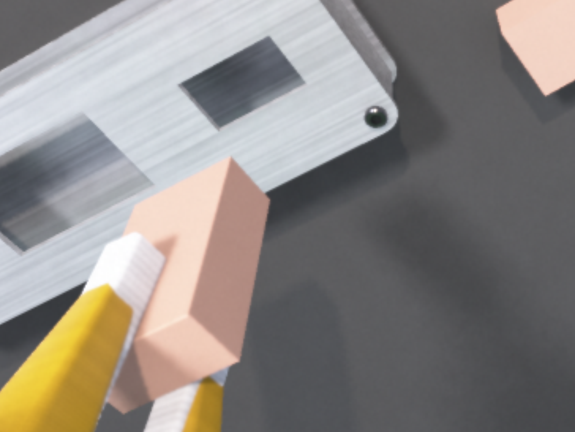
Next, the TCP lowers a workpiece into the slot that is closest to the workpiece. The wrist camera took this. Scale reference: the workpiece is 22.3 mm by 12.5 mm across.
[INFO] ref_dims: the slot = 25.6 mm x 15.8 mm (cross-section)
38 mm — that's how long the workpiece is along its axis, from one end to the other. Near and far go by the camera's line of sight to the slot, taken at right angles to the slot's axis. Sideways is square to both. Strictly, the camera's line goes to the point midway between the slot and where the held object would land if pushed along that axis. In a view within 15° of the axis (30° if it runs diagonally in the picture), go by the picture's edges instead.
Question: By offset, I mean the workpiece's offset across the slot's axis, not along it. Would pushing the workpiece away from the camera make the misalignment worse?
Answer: Yes

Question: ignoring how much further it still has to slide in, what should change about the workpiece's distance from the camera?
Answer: make it closer

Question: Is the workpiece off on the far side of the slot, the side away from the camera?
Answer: Yes

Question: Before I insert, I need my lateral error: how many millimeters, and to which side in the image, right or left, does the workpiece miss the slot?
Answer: 1.2 mm, left

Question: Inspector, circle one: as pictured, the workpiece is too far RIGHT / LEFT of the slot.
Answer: Left
